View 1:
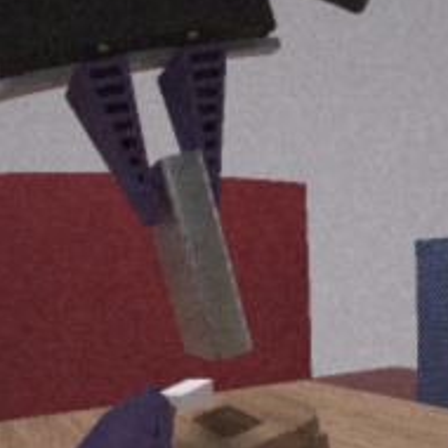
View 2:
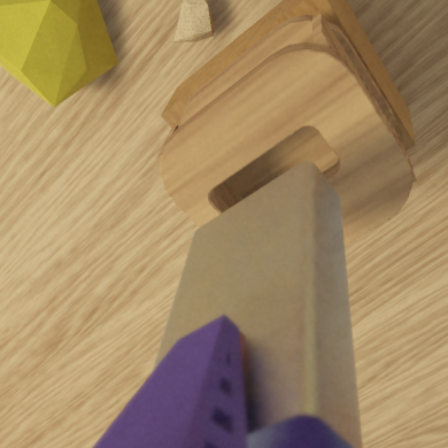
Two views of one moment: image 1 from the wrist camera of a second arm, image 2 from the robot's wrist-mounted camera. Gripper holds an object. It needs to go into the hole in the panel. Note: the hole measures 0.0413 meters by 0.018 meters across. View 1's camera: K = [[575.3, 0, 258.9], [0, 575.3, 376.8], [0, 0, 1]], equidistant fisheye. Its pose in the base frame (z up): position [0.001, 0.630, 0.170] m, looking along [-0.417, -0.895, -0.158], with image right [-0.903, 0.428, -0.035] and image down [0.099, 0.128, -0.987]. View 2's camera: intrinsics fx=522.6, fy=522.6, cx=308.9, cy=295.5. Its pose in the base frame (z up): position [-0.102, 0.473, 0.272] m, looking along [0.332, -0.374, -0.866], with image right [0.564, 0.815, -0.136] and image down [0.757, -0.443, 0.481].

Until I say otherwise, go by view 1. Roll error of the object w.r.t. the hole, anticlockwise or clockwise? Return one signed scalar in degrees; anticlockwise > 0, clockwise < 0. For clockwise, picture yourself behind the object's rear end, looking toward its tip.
-1
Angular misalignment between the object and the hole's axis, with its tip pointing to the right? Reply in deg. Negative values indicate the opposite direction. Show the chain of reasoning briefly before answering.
Tip at (217, 350)
50 mm back along its center line: (183, 225)
If it were straight, that would be at (183, 225)
The difference has a component of 0.0 px to the right
At about 2.63 px/mm, that's 0.0 / 2.63 = 0.0 mm
Its rear end leans asin(0.0 / 50) = 0° that way
Answer: 0
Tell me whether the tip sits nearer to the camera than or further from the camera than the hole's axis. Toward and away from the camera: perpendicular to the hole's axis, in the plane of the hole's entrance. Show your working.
View 1: tip at (217, 350), hole at (225, 419)
View 2: tip at (265, 219), hole at (273, 182)
Let g be the gap along the axis, d the offset away from view 1's camera, and s the offset to the right in view 1
s ≈ 4.4 mm
In view 1 it looks 27.1 mm out along the axis: 0.95 g + 0.31 d = 27.1
In view 2 it looks -1.1 mm across the axis (right is positive): -0.91 d - 0.43 s = -1.1
Solving: g = 28.8 mm, d = -0.9 mm
Answer: nearer
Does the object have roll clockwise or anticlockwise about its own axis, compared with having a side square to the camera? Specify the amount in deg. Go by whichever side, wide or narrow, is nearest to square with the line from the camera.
18° anticlockwise
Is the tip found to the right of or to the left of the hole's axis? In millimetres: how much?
4.4 mm right
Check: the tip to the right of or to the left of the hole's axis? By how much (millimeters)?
4.4 mm right
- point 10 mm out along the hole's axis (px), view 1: (218, 397)
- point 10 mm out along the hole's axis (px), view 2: (271, 198)
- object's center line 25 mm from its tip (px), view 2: (258, 279)
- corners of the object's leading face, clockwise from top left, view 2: (189, 234), (309, 156), (345, 204), (227, 273)
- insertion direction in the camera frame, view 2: [0.00, -0.65, 0.76]
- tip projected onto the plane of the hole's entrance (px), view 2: (271, 169)
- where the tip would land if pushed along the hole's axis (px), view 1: (236, 417)
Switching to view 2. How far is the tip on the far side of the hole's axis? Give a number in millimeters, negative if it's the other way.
-4.4
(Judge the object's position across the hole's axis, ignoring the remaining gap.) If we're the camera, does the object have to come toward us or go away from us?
away from us
